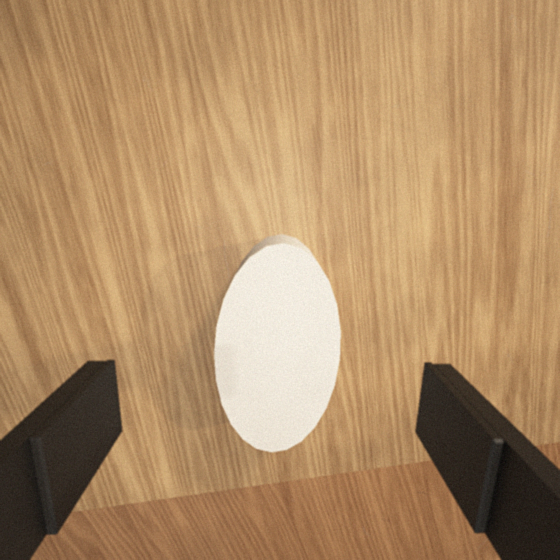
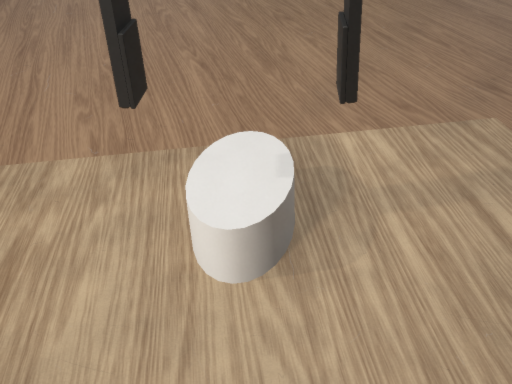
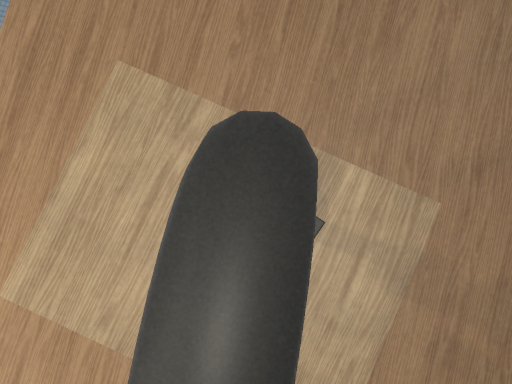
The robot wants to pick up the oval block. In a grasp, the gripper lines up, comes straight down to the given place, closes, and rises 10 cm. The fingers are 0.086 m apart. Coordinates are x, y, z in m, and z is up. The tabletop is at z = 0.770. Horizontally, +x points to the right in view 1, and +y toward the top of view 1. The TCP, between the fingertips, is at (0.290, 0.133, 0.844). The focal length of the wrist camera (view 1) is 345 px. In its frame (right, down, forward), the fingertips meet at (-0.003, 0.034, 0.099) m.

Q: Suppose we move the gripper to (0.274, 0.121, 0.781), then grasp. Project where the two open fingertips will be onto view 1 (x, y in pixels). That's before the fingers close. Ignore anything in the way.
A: (146, 341) and (329, 343)

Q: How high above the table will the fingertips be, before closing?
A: 0.011 m

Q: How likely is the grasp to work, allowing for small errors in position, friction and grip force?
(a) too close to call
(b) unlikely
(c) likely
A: a

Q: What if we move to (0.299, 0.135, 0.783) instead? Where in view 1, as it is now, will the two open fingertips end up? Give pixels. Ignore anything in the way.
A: (196, 313) and (384, 315)

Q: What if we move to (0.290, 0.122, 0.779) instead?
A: (181, 337) and (361, 339)

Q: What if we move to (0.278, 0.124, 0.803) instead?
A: (137, 357) and (346, 358)

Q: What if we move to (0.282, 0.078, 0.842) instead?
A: (117, 539) and (376, 538)
